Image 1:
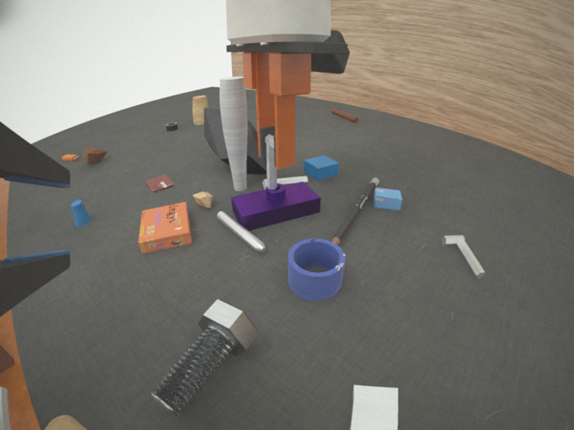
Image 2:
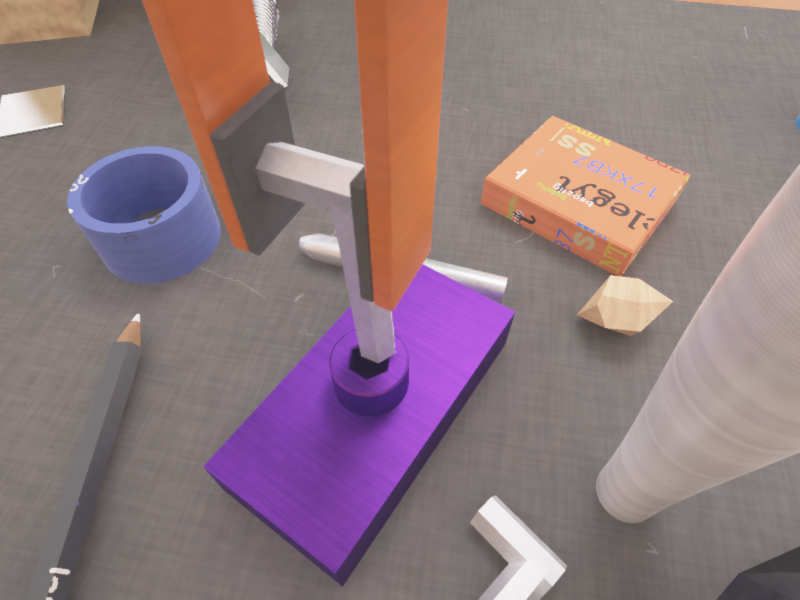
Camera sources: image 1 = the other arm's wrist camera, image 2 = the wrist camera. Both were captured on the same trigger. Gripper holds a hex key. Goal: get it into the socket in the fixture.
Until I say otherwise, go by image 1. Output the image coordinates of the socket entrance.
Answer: [275, 187]

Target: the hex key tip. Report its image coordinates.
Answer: [272, 187]

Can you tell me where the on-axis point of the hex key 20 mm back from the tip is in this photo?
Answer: [271, 164]

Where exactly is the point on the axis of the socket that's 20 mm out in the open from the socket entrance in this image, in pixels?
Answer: [274, 163]

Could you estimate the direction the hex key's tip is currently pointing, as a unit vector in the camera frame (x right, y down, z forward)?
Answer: [-0.02, 0.79, 0.61]

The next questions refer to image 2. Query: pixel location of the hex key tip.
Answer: [378, 347]

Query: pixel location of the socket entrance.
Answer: [369, 359]

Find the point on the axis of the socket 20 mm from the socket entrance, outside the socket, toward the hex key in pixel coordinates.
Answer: [363, 296]

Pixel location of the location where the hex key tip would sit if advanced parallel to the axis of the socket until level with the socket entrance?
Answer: [378, 348]

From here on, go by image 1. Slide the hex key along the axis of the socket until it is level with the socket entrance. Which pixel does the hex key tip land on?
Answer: [272, 188]

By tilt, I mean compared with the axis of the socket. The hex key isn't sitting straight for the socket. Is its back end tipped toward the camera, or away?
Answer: Toward

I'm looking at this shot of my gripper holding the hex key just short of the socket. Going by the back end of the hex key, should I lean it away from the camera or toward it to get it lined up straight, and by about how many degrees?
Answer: Away from the camera, 4°

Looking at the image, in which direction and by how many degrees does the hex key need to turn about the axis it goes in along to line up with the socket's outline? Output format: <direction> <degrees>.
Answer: clockwise 8

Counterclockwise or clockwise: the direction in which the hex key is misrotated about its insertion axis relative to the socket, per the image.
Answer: counterclockwise

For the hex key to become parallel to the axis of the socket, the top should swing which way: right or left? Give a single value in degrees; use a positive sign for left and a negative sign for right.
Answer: 1

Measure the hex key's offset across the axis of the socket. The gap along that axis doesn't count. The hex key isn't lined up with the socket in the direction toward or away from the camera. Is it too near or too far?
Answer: Too near

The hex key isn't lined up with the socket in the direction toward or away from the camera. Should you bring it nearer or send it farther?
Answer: Farther

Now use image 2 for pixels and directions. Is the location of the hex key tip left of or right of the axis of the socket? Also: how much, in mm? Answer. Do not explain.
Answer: Right, 2 mm

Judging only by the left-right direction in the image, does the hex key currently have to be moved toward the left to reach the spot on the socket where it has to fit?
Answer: Yes

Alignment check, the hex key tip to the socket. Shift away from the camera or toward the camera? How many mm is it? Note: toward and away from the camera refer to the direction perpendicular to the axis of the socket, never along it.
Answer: Toward, 2 mm

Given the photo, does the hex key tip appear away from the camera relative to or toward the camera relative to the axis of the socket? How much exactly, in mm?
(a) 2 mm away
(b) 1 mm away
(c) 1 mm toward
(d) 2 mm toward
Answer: a
